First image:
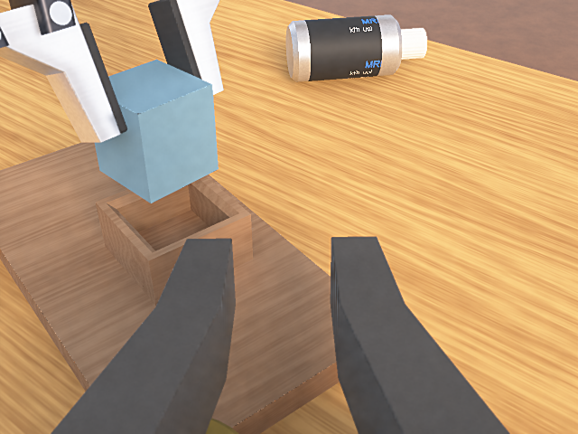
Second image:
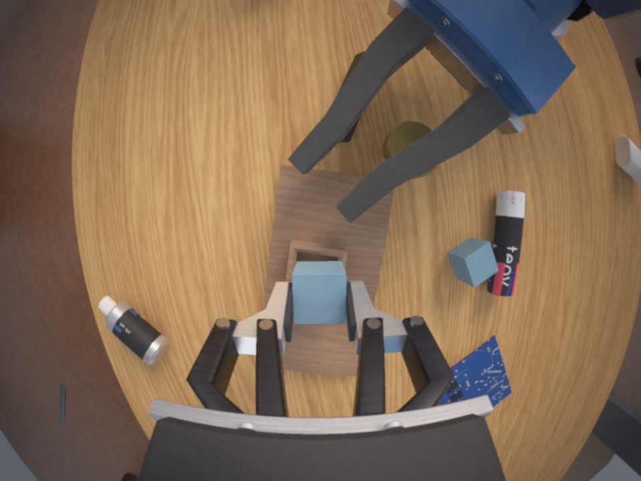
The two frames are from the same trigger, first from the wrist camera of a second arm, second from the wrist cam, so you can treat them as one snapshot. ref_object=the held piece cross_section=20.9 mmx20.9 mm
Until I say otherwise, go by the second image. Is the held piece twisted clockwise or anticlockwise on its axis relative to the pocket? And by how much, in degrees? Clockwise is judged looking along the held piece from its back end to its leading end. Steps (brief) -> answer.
Across its leading end, its midline runs from [297, 283] to [341, 282]
Matched to the pocket, that would run from [297, 279] to [341, 285]
So it's rolled about 9° anticlockwise
=> Anticlockwise, 9°

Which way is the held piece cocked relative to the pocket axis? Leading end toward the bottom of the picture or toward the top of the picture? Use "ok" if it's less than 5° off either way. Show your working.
Leading end at [319, 282]
20 mm back along its center line: [319, 297]
If it were straight, that would be at [321, 296]
The difference has a component of 1.0 px toward the bottom of the picture
At about 2.33 px/mm, that's 1.0 / 2.33 = 0.4 mm
Its back end leans asin(0.4 / 20) = 1° that way, so its leading end points toward the top of the picture
=> ok

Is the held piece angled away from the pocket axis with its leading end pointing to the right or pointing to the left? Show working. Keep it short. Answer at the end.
Leading end at [319, 282]
20 mm back along its center line: [319, 297]
If it were straight, that would be at [321, 296]
The difference has a component of 1.5 px to the left
At about 2.48 px/mm, that's 1.5 / 2.48 = 0.6 mm
Its back end leans asin(0.6 / 20) = 2° that way, so its leading end points to the right
=> Right
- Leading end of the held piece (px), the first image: [159, 170]
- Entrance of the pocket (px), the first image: [172, 208]
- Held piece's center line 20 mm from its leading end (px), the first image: [149, 96]
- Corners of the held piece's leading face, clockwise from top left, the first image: [99, 170], [166, 140], [218, 169], [150, 203]
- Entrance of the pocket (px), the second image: [315, 275]
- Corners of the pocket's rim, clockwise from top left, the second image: [297, 252], [339, 257], [332, 297], [291, 292]
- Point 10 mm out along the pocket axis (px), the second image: [315, 280]
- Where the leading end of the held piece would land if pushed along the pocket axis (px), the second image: [318, 276]
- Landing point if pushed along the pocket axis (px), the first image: [165, 210]

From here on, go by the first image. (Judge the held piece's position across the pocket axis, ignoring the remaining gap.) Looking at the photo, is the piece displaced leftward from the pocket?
Yes

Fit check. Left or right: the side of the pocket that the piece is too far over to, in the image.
Left
